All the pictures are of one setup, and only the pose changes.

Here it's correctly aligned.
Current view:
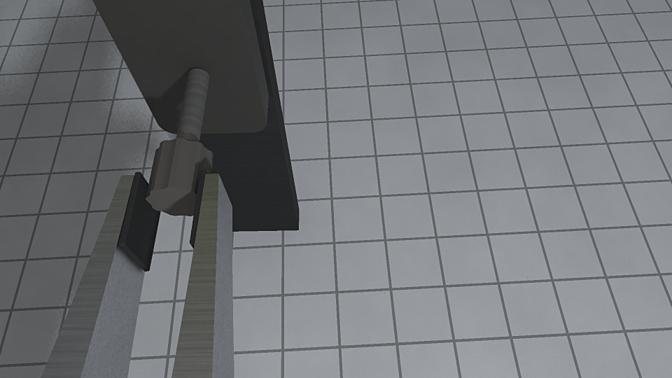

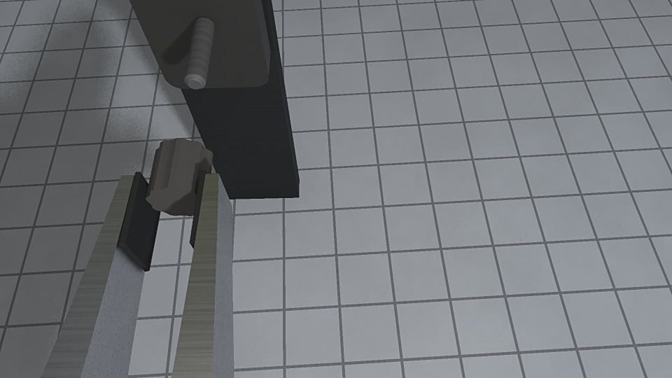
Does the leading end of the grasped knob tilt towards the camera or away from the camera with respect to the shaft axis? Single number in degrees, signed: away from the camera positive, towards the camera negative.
-0.1

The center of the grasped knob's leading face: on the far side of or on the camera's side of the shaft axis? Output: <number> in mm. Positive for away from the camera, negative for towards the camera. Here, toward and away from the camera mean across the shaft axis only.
+2
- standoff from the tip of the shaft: 24 mm

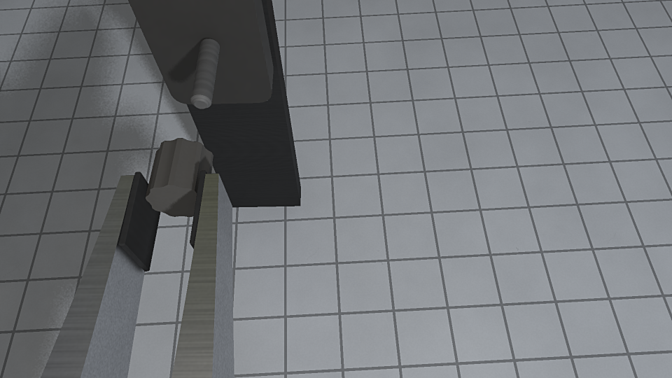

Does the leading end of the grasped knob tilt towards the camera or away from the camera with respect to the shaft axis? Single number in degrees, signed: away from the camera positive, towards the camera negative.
+3.6

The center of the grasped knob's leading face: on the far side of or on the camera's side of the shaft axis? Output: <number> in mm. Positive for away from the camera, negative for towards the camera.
-4
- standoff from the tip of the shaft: 23 mm
